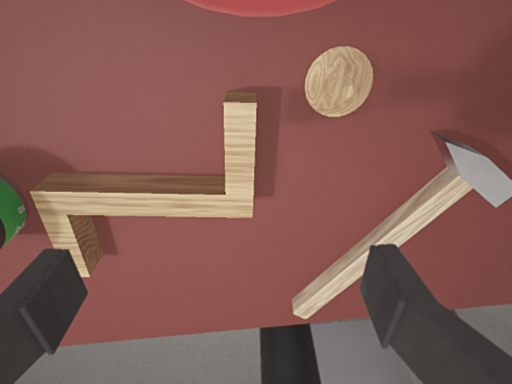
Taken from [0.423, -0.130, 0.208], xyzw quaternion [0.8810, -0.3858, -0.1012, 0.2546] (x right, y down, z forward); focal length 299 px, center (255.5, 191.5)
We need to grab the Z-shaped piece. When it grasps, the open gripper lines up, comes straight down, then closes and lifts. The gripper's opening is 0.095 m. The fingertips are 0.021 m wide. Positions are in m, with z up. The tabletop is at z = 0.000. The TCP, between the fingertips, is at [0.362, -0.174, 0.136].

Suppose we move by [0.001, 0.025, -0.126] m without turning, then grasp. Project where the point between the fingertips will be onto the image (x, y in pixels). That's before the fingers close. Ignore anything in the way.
[208, 107]

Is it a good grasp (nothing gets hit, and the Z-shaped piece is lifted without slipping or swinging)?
Yes
